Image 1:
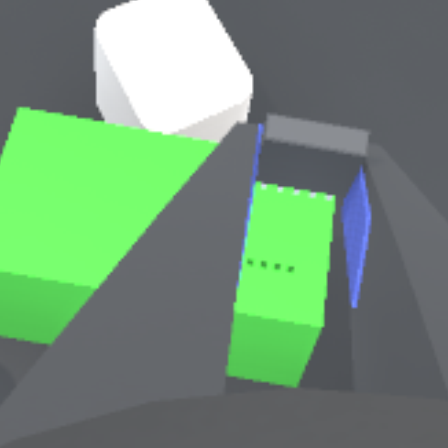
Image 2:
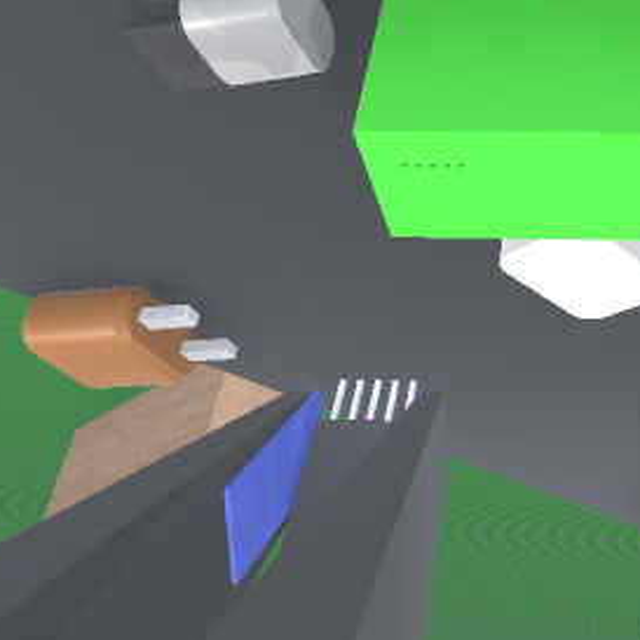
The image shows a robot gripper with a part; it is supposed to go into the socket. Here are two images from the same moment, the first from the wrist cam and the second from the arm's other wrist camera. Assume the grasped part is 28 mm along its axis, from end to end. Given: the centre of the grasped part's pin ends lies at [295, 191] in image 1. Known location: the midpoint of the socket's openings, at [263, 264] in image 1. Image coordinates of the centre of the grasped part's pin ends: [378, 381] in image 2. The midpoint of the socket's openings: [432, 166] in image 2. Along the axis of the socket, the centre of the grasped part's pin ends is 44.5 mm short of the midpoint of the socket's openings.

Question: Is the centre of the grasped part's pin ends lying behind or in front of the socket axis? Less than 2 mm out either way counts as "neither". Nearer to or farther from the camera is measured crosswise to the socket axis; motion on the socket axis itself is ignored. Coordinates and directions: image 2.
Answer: in front
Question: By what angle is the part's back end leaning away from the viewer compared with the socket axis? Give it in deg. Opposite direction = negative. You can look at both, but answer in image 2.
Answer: -10
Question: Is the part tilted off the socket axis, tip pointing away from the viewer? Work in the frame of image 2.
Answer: yes
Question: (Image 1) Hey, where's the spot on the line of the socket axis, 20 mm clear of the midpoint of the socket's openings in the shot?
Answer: [276, 218]
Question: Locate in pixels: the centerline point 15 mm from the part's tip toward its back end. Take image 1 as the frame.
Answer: [306, 162]
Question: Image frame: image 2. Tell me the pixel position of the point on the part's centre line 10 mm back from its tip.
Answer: [364, 443]
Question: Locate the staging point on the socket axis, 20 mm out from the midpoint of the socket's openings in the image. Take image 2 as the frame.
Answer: [417, 261]
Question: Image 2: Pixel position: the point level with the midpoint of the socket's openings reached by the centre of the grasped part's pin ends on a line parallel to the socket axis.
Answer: [421, 142]
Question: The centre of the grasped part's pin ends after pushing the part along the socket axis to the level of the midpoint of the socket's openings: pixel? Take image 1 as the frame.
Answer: [263, 301]
